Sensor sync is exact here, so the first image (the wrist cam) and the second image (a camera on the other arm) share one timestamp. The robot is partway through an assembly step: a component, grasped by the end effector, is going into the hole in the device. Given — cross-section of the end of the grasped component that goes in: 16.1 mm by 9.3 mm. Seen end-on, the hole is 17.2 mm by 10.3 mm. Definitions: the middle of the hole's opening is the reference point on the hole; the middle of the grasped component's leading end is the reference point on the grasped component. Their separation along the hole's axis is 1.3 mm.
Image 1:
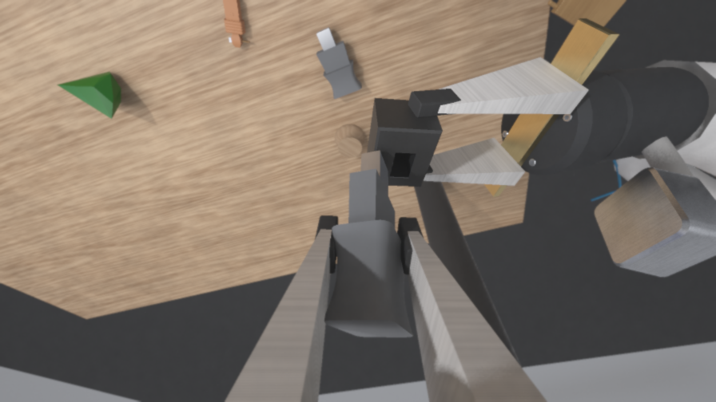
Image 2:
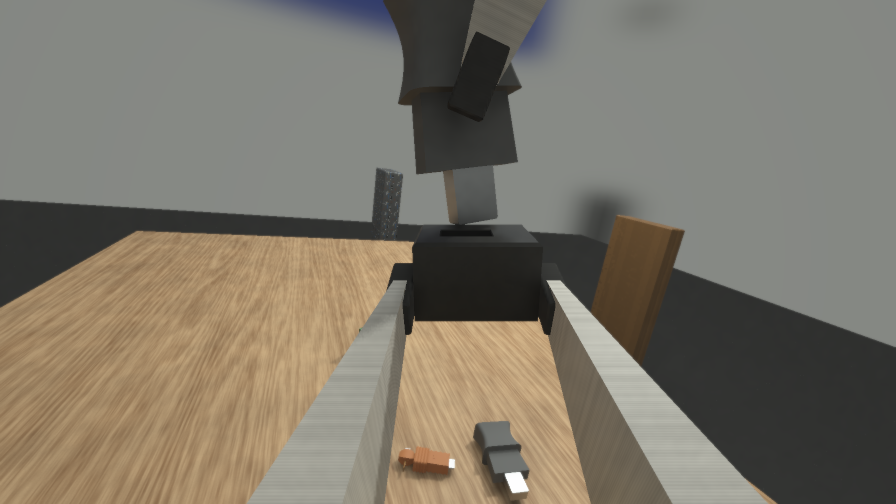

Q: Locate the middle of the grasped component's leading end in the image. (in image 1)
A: (375, 161)
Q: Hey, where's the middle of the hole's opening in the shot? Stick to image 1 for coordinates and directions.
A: (402, 166)
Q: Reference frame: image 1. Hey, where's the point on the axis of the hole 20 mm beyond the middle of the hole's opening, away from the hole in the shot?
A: (407, 195)
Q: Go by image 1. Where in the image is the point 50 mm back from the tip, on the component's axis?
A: (373, 256)
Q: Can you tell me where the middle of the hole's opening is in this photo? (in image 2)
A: (466, 232)
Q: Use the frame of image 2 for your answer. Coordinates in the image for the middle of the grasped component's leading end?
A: (473, 221)
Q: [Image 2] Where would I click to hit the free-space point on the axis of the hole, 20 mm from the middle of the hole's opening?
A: (466, 172)
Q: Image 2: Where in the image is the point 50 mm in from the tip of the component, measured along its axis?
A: (457, 80)
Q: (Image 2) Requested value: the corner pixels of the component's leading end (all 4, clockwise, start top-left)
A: (450, 223), (485, 217), (496, 218), (459, 225)
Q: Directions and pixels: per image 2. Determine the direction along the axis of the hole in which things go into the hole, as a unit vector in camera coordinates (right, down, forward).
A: [0.00, 0.96, 0.26]
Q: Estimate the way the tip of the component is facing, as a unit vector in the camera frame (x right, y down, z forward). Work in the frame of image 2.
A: [0.12, 0.97, 0.20]
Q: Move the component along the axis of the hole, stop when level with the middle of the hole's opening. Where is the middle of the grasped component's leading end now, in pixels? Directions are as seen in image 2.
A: (473, 224)
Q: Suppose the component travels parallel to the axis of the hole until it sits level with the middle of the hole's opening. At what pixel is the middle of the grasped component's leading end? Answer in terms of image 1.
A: (375, 160)
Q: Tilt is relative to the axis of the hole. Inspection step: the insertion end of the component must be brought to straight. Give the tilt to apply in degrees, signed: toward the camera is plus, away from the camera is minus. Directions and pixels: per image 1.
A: -6°
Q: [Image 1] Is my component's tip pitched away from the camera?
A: No.
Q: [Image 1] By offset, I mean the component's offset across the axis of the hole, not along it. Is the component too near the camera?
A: Yes
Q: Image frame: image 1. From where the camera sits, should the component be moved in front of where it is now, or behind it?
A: behind
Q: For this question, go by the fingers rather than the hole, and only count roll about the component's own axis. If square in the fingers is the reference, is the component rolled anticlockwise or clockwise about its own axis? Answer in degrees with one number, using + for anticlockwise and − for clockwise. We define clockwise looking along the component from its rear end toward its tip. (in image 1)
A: +20
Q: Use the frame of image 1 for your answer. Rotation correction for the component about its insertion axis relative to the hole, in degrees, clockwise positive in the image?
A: +23
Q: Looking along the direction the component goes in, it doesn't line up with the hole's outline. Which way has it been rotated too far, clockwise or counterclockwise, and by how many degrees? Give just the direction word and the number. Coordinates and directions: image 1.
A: counterclockwise 23
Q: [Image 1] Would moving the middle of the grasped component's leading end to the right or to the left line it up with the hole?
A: Right
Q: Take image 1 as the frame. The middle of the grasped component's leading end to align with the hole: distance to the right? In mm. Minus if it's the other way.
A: +13.4
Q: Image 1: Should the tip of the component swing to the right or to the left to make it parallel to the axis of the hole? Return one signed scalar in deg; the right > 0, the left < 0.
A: -5
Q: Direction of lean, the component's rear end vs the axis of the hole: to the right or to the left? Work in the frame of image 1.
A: Left
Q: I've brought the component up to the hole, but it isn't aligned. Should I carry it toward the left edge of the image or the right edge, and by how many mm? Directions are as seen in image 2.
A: The left edge, 2.6 mm
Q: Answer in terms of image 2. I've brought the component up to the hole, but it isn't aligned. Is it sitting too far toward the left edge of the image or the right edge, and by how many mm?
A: The right edge, 2.6 mm
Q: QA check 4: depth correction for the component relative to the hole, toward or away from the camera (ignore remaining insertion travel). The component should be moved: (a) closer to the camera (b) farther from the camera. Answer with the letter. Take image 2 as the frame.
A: a
